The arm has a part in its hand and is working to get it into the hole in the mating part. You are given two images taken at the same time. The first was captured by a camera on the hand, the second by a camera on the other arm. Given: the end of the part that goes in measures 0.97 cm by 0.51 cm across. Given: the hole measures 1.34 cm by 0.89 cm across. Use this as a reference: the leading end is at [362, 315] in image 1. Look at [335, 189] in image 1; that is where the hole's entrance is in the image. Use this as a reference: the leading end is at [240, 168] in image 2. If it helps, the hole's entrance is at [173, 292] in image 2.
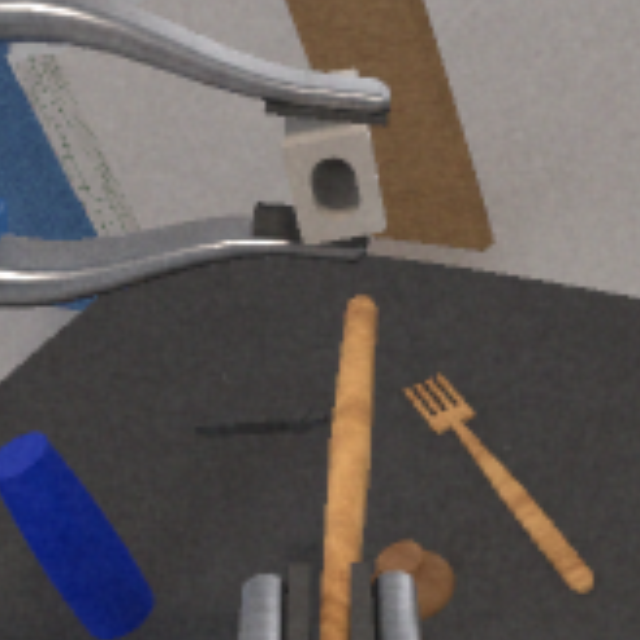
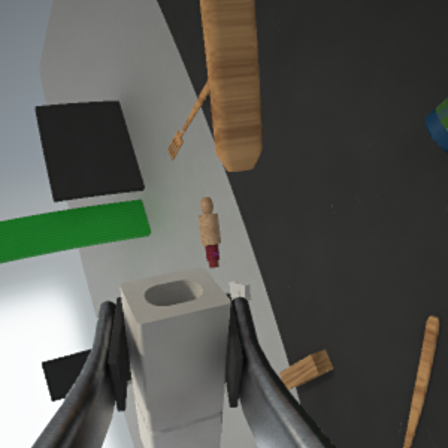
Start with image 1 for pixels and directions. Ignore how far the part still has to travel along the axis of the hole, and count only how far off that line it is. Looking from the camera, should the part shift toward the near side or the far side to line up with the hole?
Near side
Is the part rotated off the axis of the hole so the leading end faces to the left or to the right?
right
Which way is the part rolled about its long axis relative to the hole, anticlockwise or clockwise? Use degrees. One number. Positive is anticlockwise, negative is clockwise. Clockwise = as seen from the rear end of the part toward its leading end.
-10.6
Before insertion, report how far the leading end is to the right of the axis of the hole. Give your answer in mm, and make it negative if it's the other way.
3
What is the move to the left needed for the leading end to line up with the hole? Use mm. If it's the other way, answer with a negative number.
3
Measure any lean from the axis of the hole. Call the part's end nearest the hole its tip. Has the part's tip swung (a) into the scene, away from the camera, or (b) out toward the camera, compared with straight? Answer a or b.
a
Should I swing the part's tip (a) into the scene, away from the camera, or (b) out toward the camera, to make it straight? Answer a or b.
b
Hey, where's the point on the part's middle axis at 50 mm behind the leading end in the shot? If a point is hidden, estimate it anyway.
[352, 424]
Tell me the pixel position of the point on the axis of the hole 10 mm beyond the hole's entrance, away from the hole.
[336, 206]
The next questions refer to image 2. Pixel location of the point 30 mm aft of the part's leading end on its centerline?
[229, 25]
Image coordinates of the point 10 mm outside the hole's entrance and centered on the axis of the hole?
[172, 253]
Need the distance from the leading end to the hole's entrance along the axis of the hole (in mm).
27 mm
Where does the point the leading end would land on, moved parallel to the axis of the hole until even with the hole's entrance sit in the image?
[234, 276]
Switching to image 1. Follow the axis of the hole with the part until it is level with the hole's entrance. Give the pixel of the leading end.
[356, 259]
